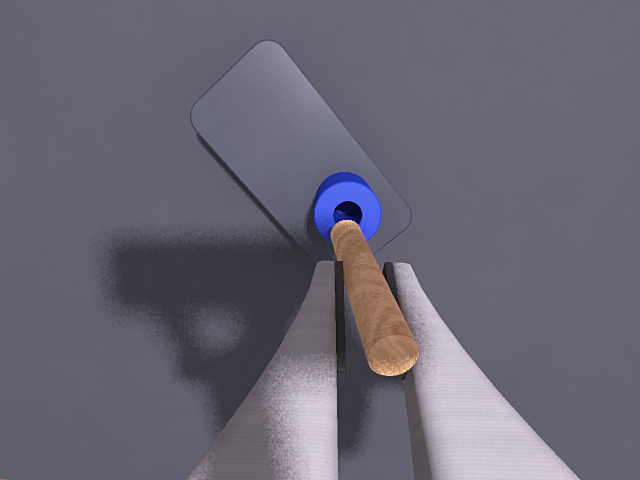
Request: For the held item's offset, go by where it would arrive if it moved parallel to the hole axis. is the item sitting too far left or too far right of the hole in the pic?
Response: too far left

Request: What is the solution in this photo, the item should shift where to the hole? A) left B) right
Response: B

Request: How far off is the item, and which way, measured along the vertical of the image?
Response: 3 mm toward the bottom

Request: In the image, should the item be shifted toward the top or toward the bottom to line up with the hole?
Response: Toward the top

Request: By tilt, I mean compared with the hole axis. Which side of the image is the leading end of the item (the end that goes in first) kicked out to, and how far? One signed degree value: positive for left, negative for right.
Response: 6°

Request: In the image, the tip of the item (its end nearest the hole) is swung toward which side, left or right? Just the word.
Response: left

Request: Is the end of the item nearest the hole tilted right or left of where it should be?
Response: left

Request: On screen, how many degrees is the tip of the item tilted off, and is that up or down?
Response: 8°, up
